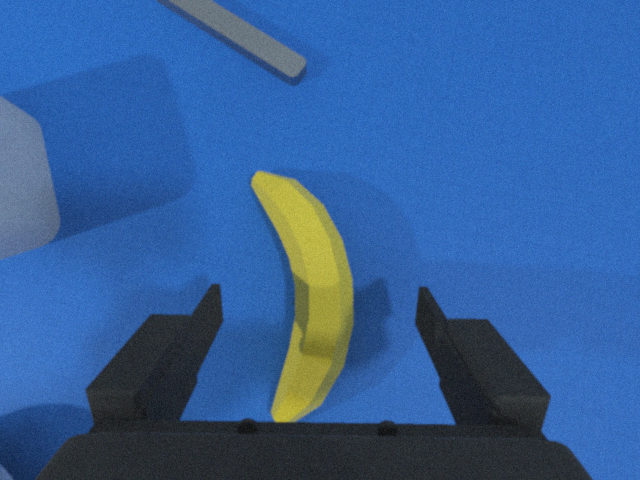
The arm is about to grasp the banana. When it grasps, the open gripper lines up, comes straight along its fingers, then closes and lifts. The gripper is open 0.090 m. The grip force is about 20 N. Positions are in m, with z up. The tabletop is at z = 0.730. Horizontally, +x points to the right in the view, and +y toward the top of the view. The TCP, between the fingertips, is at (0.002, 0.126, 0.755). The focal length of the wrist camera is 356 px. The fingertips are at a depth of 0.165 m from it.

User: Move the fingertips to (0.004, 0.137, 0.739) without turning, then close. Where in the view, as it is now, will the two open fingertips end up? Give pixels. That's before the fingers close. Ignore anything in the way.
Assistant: (237, 281) and (412, 284)

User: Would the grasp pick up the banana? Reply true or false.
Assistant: true

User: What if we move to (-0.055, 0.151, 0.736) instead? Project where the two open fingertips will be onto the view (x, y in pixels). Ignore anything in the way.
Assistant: (126, 254) and (296, 257)
